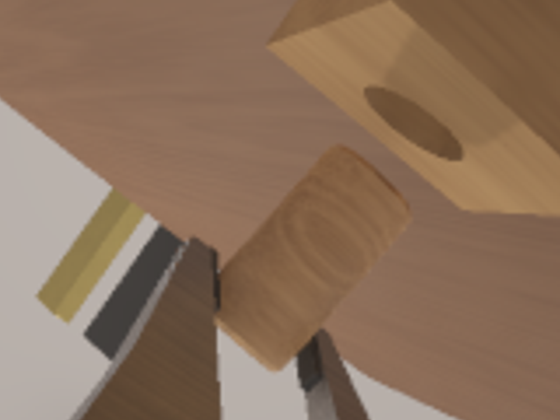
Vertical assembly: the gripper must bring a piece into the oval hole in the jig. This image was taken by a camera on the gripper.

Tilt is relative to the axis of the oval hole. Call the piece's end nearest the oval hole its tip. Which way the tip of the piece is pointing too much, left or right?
It points too much to the right.

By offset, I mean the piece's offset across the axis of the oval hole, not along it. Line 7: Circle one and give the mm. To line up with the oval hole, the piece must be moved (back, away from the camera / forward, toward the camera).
Forward, toward the camera, 4.4 mm

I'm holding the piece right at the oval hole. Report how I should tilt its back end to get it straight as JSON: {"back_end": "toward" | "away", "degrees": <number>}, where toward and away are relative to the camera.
{"back_end": "toward", "degrees": 4.0}

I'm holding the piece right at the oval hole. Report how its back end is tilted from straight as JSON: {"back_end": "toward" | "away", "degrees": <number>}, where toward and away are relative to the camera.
{"back_end": "away", "degrees": 4.0}
